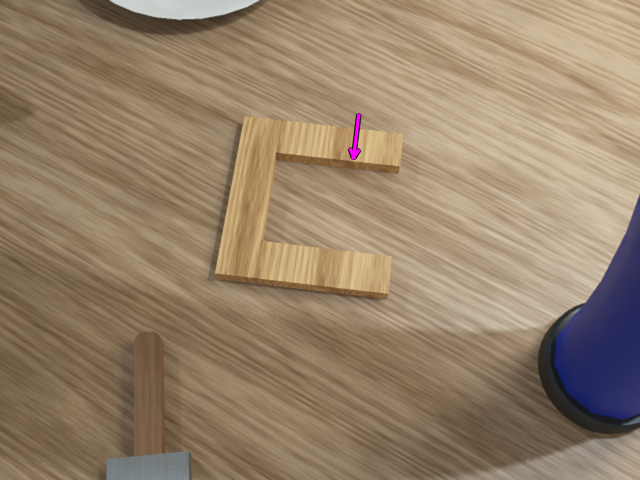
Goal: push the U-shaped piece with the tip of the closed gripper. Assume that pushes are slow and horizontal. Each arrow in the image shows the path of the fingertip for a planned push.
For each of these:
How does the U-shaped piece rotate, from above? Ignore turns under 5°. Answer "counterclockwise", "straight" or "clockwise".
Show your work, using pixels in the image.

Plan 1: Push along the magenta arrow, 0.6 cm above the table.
Center of mass: (298, 202)
Path: (358, 115) to (353, 157)
Looking along the push, its line passes 3.7 cm left of the center of mass.
Pushing on the left turns it clockwise.
Answer: clockwise
